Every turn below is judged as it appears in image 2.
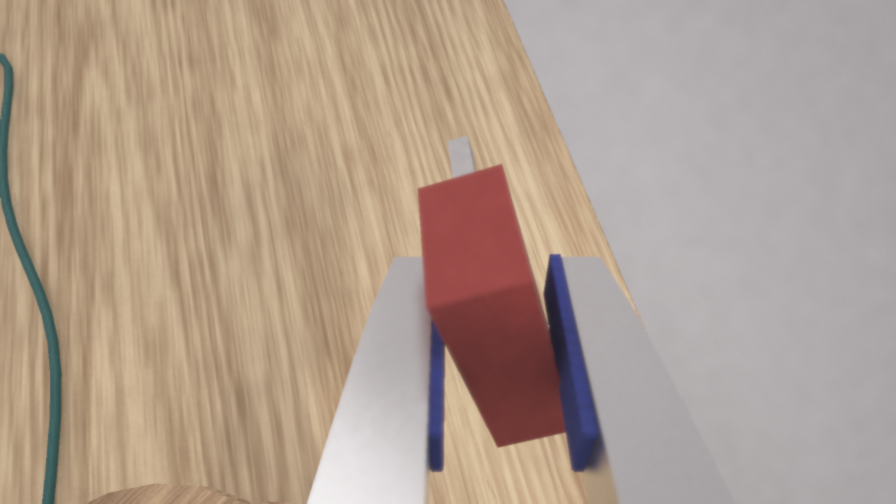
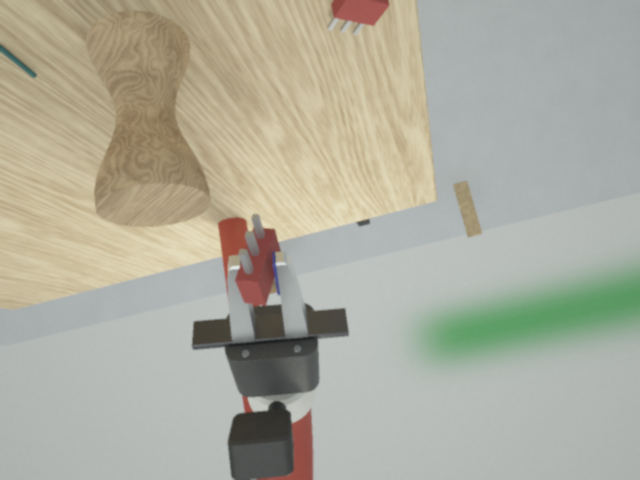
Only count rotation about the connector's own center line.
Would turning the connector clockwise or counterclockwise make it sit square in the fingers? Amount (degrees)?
counterclockwise, 16.5 degrees
